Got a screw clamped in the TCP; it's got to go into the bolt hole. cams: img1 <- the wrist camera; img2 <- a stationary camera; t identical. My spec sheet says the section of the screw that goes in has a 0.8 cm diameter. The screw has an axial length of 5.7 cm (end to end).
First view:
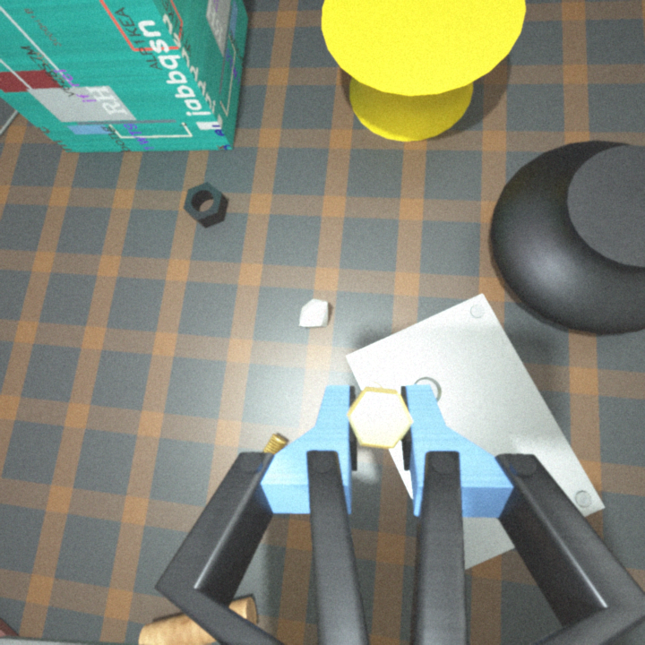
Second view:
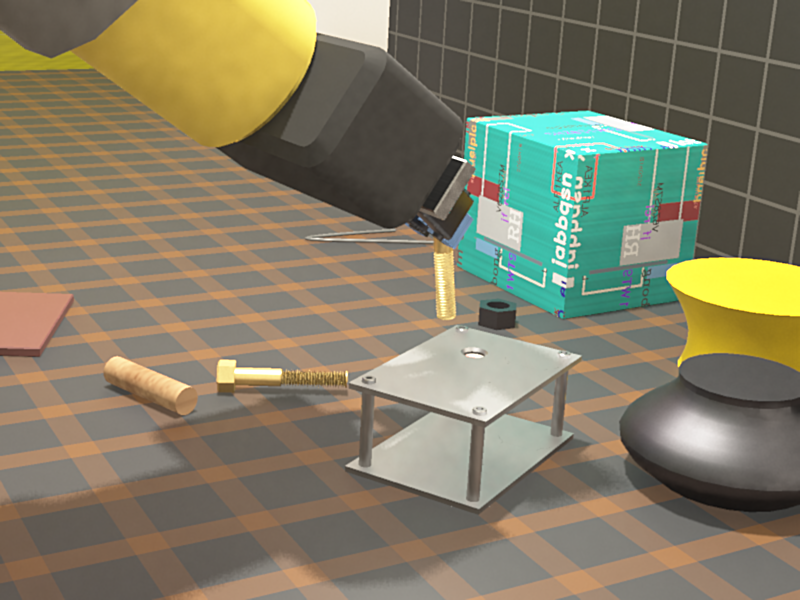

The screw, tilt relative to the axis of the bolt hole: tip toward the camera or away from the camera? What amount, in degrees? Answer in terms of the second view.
away, 5°
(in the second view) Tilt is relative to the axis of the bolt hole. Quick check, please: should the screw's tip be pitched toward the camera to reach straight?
Yes
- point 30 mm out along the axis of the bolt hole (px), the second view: [479, 282]
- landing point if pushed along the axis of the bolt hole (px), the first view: [374, 392]
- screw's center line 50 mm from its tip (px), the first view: [378, 413]
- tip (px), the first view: [374, 391]
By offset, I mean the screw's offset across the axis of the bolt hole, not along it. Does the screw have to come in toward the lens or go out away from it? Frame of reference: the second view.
in
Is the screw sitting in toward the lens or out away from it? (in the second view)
out
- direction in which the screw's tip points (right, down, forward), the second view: [0.06, 0.92, 0.38]
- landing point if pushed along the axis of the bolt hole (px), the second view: [445, 337]
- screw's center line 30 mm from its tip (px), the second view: [443, 248]
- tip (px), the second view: [446, 316]
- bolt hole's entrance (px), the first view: [426, 391]
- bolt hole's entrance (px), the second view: [474, 352]
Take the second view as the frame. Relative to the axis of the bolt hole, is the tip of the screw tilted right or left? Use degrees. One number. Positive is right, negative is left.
6
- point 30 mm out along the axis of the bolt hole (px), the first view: [440, 388]
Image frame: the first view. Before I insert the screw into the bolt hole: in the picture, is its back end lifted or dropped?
Dropped
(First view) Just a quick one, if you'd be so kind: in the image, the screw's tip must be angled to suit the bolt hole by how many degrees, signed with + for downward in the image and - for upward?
+7°
